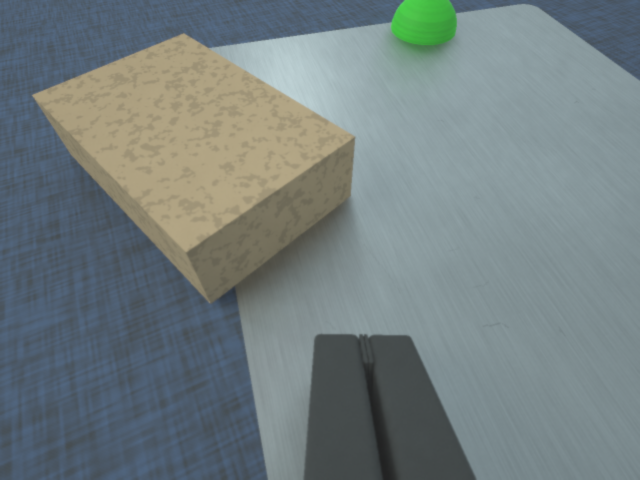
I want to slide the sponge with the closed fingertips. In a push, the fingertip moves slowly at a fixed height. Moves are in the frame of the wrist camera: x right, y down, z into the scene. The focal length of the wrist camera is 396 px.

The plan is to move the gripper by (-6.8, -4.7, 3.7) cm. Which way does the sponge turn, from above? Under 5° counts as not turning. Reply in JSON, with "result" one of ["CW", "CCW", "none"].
{"result": "CW"}

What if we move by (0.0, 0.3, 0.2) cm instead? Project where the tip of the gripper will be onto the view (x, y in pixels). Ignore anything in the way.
(361, 384)

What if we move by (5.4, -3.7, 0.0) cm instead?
(559, 240)

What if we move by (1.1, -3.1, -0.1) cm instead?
(404, 260)

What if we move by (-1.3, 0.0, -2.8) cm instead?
(310, 421)
